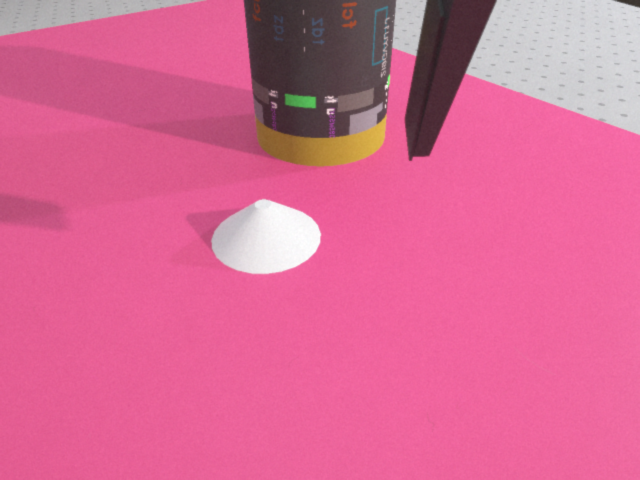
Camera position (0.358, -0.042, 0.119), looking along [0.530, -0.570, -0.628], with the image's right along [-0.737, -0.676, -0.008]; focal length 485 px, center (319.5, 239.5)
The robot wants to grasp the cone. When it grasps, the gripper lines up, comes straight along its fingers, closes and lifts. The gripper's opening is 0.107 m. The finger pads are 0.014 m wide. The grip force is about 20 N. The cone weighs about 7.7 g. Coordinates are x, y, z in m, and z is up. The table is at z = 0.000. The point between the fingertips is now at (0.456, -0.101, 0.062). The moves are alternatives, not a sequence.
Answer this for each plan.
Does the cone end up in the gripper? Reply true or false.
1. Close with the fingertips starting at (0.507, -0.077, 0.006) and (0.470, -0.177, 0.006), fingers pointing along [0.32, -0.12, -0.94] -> false
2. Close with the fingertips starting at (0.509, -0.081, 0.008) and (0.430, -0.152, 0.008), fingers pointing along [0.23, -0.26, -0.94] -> false
